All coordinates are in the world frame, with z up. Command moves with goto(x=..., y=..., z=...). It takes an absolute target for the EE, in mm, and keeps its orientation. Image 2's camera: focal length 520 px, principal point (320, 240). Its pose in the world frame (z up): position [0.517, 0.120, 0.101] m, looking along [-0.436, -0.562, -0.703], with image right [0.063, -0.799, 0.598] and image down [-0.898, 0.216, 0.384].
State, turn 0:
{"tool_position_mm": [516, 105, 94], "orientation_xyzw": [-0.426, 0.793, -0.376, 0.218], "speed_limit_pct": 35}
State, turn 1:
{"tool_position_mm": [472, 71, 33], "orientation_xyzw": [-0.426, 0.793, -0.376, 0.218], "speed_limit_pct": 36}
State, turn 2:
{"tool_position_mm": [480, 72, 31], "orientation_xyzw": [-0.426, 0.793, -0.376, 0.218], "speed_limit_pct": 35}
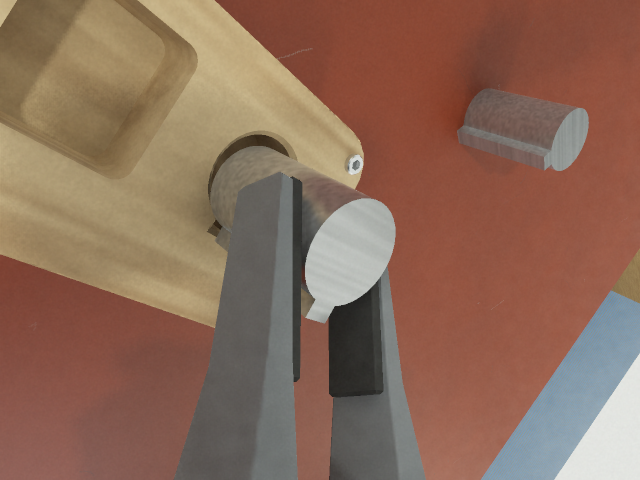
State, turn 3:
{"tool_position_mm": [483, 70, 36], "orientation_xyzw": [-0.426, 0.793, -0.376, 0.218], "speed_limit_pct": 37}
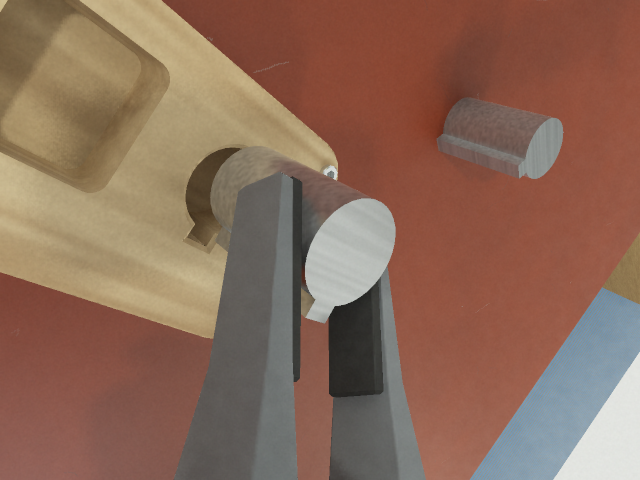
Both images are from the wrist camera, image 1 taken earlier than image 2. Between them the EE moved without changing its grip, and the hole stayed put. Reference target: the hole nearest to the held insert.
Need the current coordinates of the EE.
[483, 70, 36]

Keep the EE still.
goto(x=483, y=70, z=36)

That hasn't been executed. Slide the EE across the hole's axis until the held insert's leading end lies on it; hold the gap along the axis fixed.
goto(x=481, y=71, z=36)
